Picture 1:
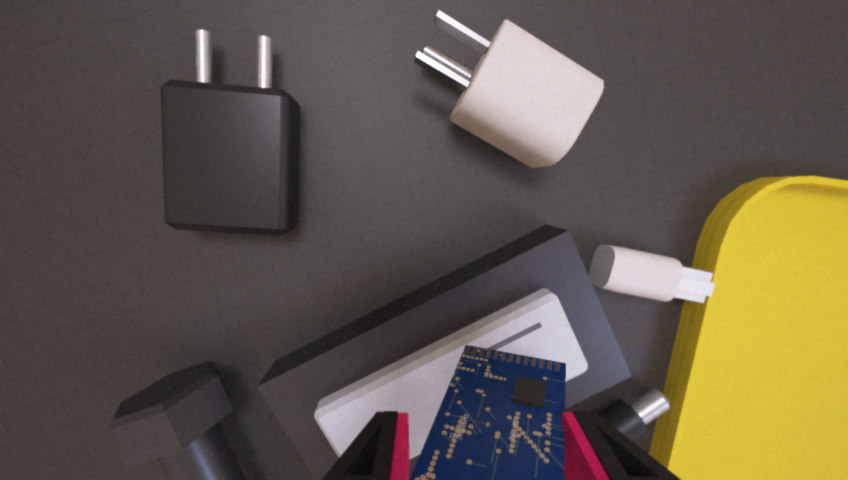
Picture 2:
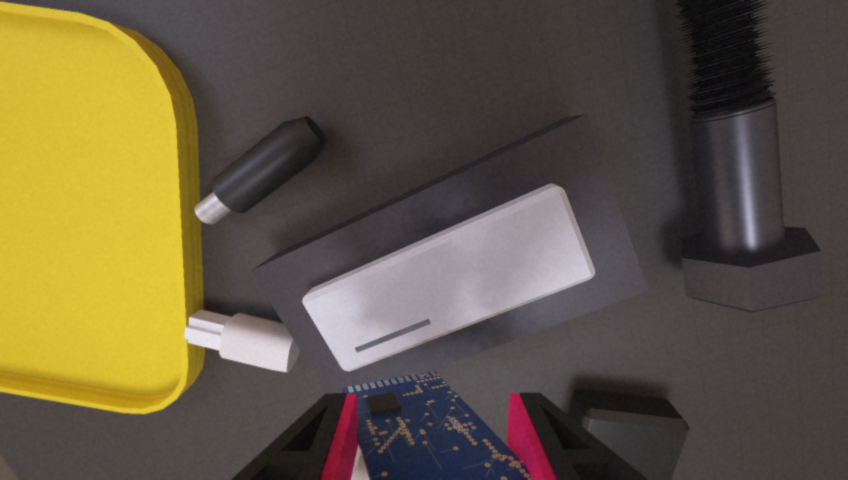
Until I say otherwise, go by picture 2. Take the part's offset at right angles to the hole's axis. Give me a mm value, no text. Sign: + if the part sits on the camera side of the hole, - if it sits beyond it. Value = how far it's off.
-3.6
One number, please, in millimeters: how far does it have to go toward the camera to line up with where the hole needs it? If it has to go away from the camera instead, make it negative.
+3.6 mm
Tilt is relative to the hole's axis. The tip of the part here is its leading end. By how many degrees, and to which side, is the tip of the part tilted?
20° to the left
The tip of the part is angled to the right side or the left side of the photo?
It is angled to the left side.
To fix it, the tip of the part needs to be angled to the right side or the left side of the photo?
It needs to be angled to the right side.
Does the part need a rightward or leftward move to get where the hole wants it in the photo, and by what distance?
Leftward, 3.0 mm
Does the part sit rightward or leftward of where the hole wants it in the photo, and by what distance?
Rightward, 3.0 mm
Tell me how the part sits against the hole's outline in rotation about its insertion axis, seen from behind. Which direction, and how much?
Clockwise, 26 degrees
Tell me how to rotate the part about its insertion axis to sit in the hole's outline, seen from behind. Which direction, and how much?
Counterclockwise, 26 degrees
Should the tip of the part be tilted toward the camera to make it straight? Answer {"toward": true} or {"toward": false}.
{"toward": true}
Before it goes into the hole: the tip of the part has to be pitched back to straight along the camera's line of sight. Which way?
Toward the lens
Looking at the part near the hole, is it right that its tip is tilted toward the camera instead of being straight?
No
